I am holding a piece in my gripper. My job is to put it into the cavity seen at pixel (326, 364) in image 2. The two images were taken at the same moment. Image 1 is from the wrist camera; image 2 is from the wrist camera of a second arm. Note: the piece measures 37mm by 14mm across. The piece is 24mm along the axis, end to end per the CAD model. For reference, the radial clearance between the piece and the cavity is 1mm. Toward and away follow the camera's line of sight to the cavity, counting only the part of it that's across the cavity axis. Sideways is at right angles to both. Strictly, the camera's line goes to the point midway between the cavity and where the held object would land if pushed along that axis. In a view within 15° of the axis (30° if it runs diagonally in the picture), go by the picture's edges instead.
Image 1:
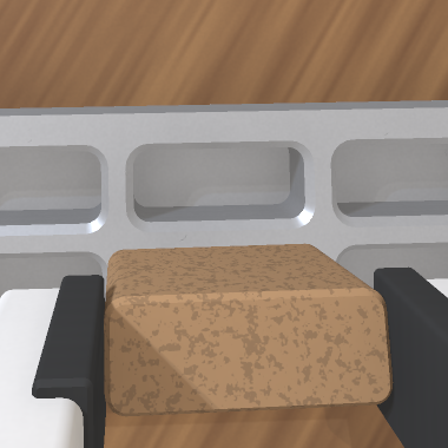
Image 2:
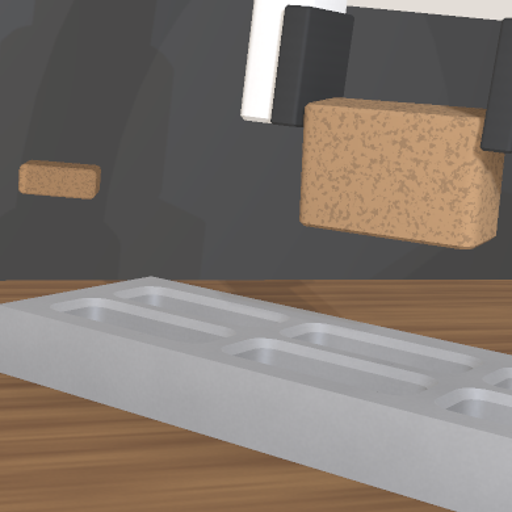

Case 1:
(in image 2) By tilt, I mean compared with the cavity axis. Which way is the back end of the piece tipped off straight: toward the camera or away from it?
The back end is tipped toward the camera.

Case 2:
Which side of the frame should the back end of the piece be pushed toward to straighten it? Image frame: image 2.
Right

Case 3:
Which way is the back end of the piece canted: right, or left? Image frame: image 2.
It's canted left.

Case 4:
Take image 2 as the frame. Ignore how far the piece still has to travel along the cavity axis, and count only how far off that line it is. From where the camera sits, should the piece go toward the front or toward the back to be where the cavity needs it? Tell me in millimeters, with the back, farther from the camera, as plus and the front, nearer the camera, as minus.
-6.9 mm

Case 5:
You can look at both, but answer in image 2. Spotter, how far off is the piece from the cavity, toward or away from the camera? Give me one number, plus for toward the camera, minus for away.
-6.9 mm

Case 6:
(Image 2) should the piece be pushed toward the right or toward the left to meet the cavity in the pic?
toward the left

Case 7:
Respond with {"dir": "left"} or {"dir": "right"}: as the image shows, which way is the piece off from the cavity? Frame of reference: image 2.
{"dir": "right"}
